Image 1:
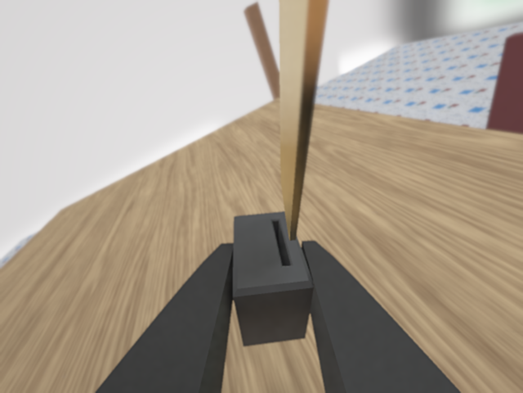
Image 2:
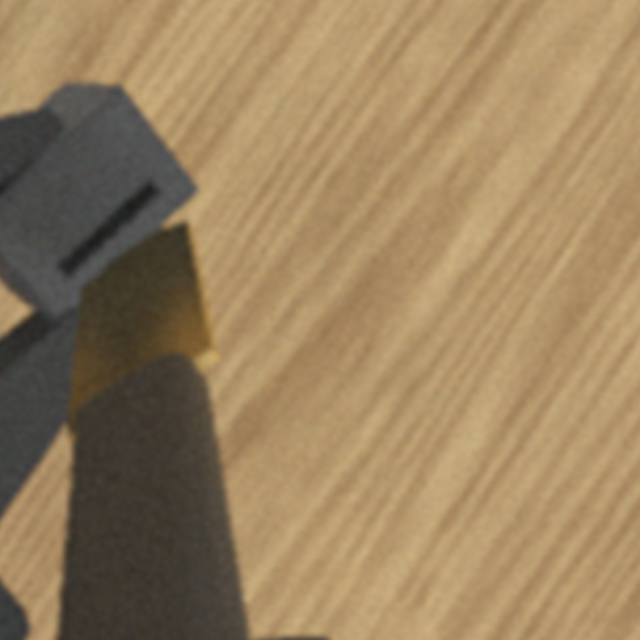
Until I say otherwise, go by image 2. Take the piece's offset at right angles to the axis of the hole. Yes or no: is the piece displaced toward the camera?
No

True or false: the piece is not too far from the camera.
False

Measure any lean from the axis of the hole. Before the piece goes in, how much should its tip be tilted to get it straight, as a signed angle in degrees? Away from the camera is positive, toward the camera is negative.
-14°

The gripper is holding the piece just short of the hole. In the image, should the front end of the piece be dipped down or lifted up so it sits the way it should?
down

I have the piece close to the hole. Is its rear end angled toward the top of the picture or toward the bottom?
Bottom

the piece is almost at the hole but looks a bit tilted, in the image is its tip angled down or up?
its tip is angled up.

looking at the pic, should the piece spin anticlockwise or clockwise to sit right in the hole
anticlockwise

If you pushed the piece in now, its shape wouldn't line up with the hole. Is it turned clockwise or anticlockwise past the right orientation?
It's turned clockwise past it.

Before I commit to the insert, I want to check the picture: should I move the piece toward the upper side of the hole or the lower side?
Move it toward the upper side in the picture.

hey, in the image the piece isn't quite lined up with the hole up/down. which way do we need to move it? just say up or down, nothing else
up
